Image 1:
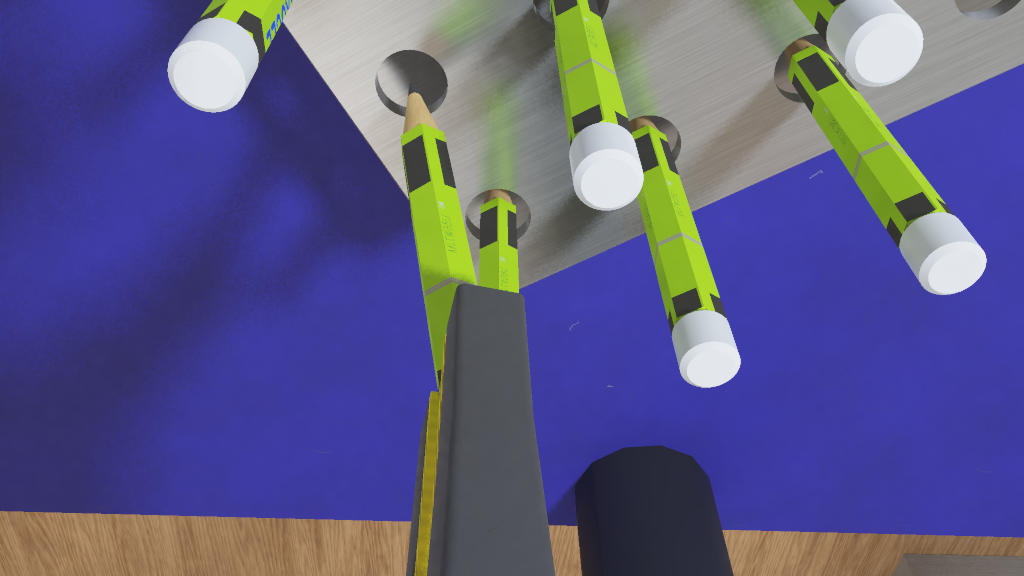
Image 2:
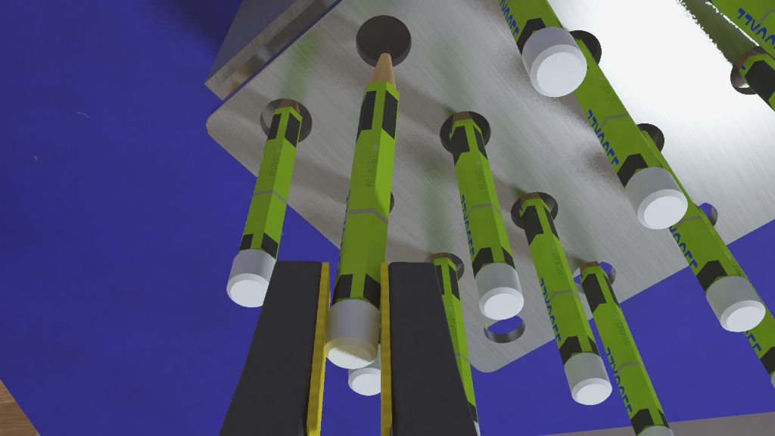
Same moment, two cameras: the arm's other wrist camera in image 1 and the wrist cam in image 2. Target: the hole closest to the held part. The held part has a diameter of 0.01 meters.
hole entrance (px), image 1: (411, 84)
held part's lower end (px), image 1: (412, 84)
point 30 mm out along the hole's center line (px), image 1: (400, 147)
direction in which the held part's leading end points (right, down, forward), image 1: [-0.17, -0.67, 0.72]
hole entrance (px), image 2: (383, 42)
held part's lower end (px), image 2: (386, 45)
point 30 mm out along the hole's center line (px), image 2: (384, 88)
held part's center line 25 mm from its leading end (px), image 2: (380, 98)
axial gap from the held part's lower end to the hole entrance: 2 mm
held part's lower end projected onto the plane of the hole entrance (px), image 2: (386, 42)
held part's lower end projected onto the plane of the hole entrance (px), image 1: (412, 80)
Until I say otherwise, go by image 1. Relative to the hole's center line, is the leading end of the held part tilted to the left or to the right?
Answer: left
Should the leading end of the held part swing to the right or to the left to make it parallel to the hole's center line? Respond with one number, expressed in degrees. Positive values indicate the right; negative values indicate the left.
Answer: 10.3
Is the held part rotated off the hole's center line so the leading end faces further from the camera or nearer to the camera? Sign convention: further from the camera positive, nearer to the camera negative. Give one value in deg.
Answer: -4.3
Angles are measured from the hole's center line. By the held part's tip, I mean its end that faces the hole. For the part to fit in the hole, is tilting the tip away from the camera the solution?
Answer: Yes
